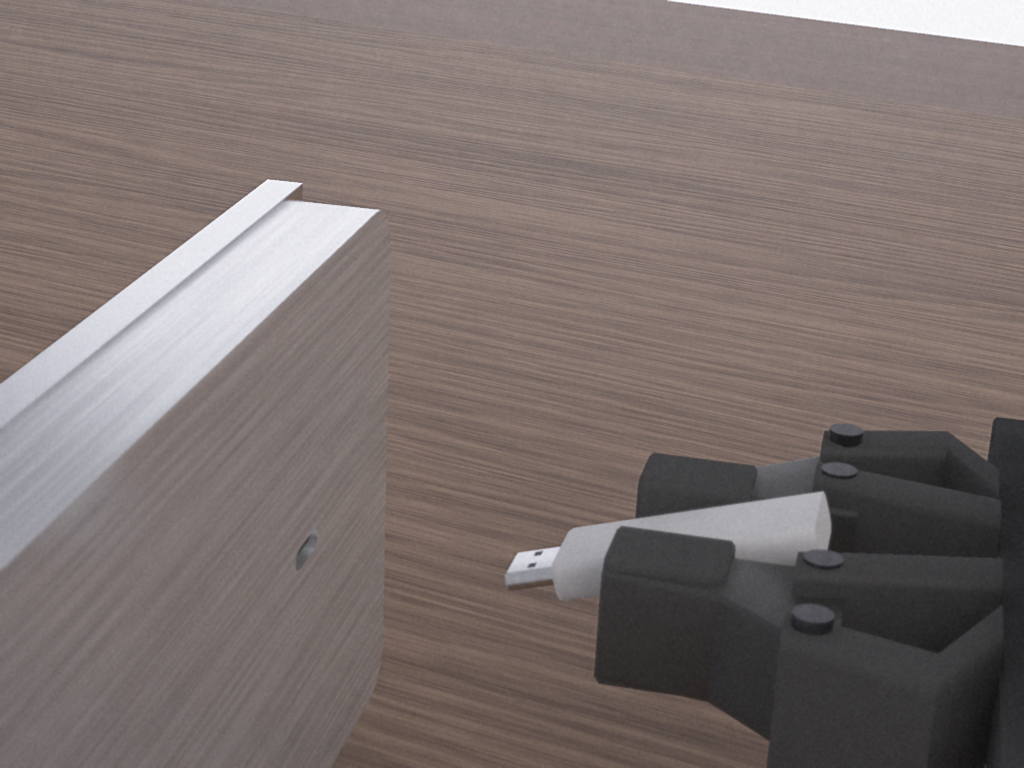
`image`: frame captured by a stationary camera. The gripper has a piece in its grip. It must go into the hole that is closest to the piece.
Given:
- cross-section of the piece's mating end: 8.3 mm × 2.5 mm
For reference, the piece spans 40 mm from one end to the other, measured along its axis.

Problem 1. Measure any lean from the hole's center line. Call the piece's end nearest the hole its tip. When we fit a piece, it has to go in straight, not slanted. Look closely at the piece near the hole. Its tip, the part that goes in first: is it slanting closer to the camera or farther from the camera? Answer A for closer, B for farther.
B

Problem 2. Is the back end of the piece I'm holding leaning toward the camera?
Yes.

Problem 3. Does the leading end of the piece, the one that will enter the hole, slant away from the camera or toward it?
away

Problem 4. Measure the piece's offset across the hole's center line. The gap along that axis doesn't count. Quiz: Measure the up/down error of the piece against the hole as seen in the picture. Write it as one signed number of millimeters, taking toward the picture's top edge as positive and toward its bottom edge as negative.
+0.9 mm

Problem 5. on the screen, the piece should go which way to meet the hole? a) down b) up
a

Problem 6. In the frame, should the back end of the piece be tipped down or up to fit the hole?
down

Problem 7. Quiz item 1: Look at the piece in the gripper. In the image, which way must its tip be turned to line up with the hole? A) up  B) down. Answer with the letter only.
A
